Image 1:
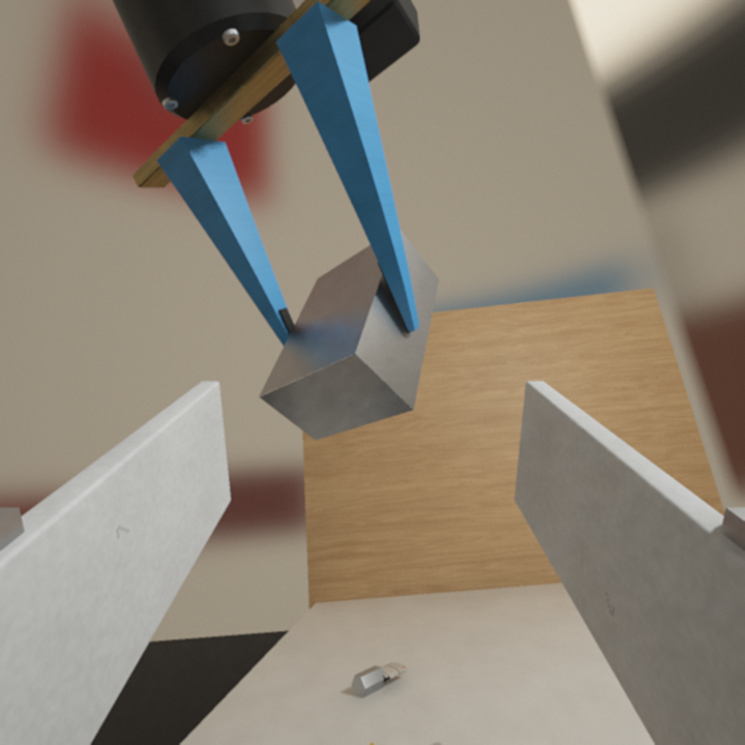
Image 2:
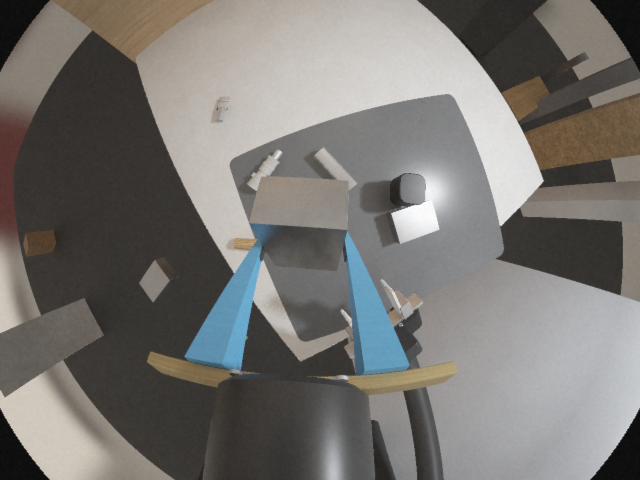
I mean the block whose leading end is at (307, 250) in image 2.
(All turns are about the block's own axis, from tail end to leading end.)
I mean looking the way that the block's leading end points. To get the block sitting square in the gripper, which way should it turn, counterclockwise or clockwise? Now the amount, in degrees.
5° counterclockwise
